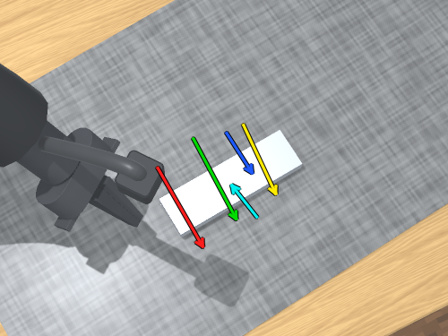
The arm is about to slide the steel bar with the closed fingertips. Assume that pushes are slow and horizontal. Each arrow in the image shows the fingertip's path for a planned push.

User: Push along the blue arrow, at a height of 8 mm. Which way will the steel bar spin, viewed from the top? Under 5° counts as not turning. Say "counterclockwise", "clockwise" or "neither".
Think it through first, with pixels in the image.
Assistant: The push goes from (226, 132) to (252, 172).
In the image, it goes mostly down.
The center of mass is at (230, 183).
The push's line passes right of the center of mass.
Pushing down, right of the center of mass, turns it clockwise.
Answer: clockwise
